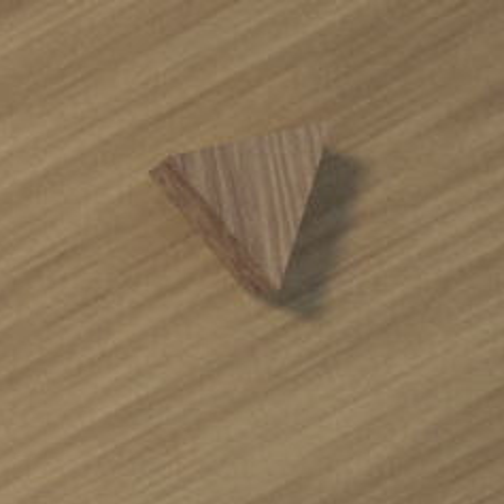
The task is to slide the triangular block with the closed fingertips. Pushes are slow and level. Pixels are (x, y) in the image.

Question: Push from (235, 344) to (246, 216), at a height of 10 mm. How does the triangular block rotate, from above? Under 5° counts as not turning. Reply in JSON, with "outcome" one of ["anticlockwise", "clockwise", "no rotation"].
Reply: {"outcome": "anticlockwise"}
